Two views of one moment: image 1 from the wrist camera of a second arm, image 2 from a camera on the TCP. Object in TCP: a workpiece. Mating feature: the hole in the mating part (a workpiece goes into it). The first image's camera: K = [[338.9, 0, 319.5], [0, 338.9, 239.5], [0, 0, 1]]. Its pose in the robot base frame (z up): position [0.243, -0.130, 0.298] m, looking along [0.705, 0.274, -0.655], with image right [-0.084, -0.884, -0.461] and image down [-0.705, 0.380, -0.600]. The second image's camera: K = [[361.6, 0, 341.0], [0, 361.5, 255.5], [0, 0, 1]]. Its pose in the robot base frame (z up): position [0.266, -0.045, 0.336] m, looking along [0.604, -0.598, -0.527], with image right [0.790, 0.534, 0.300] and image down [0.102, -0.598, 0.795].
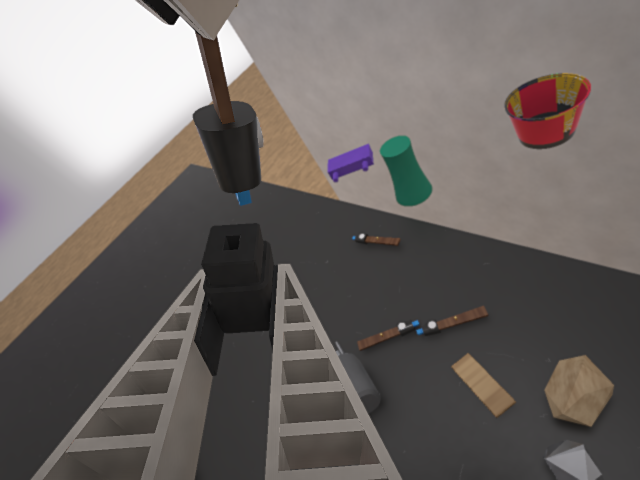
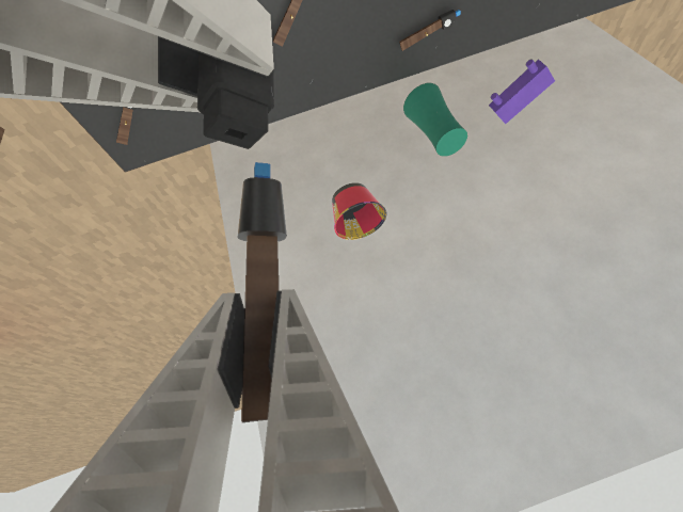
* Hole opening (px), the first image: (231, 242)
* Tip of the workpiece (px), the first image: (244, 199)
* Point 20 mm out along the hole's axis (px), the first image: (206, 158)
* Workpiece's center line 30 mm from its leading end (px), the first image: (208, 48)
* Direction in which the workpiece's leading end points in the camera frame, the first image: [0.03, 0.71, 0.70]
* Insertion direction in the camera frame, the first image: [0.03, 0.72, 0.69]
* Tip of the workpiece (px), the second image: (262, 165)
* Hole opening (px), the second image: (235, 134)
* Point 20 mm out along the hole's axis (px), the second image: (235, 213)
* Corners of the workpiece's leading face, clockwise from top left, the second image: (255, 161), (270, 163), (268, 167), (254, 166)
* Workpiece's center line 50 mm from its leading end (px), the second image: (262, 366)
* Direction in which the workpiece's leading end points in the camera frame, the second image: [-0.04, -0.98, 0.20]
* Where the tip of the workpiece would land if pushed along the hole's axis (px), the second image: (262, 148)
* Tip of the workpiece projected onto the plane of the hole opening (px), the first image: (247, 216)
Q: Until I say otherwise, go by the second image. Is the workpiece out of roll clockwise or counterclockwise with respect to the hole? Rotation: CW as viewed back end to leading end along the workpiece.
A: Counterclockwise
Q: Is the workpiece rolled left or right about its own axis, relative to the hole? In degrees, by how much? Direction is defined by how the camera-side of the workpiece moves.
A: Left, 20.0°
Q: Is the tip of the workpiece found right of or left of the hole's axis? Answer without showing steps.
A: Right
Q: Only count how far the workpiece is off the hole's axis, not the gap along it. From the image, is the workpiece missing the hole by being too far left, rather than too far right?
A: No
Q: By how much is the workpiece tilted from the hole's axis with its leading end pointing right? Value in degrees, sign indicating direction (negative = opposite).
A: 0.6
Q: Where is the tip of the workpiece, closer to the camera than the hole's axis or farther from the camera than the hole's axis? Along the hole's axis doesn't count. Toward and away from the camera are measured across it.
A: Farther
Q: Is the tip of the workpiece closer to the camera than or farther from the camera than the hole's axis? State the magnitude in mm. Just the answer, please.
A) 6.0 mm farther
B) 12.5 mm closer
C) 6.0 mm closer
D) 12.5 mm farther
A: A
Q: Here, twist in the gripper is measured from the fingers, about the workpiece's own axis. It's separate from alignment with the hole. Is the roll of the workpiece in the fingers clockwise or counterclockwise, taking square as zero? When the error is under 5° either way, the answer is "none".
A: Clockwise
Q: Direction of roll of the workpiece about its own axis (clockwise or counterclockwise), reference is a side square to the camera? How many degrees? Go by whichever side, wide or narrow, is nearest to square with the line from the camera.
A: Hard to tell from this view: somewhere between 32.0° clockwise and 1.0° clockwise. I'd look again from closer, or from another side.
